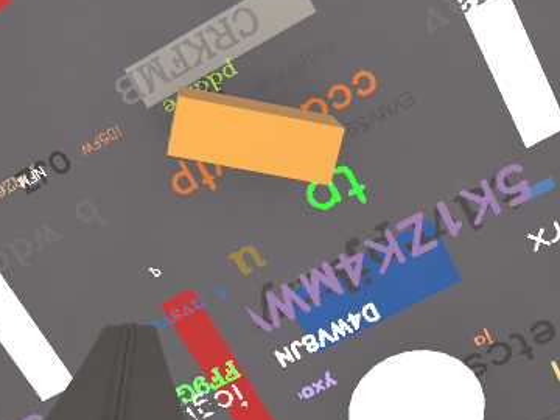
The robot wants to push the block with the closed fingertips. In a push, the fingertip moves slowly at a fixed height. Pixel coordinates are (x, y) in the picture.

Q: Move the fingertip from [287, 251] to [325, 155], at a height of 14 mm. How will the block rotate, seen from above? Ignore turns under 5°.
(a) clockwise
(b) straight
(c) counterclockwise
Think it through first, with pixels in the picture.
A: In the picture, it goes mostly up.
The center of mass is at [252, 134].
The push's line passes right of the center of mass.
Pushing up, right of the center of mass, turns it counterclockwise.
Answer: c
